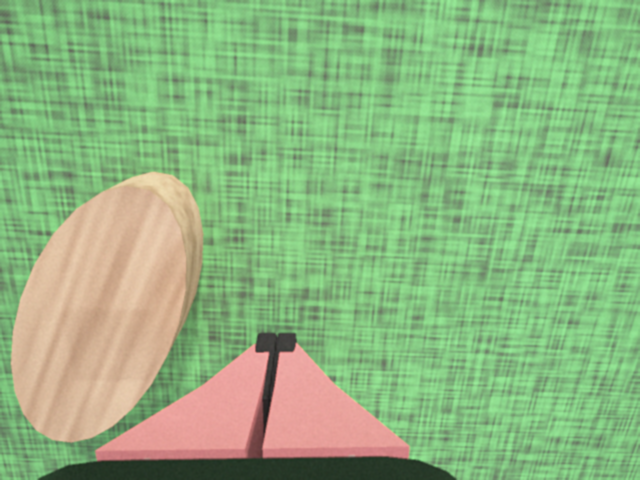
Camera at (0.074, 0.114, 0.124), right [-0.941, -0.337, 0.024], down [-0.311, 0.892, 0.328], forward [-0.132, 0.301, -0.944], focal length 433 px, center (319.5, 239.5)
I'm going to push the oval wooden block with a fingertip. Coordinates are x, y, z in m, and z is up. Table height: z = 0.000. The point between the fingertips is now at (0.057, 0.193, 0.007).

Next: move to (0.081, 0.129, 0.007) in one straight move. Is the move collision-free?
Yes.
